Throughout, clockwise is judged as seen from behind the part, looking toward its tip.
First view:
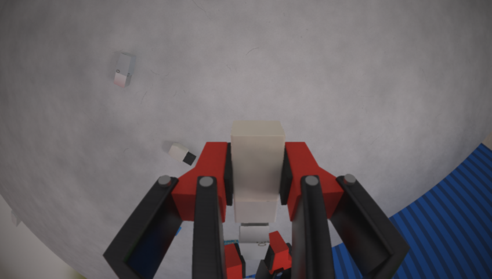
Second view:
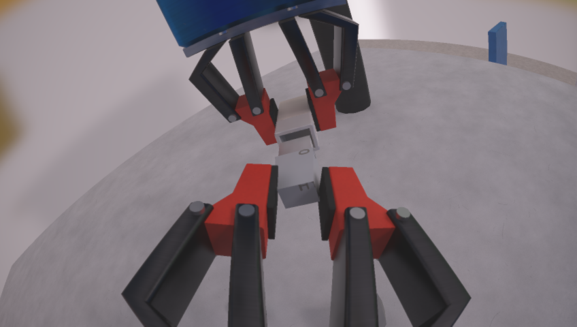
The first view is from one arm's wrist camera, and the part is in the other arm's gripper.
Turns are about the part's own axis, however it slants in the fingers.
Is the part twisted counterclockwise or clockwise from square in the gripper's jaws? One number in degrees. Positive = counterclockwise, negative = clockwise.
19
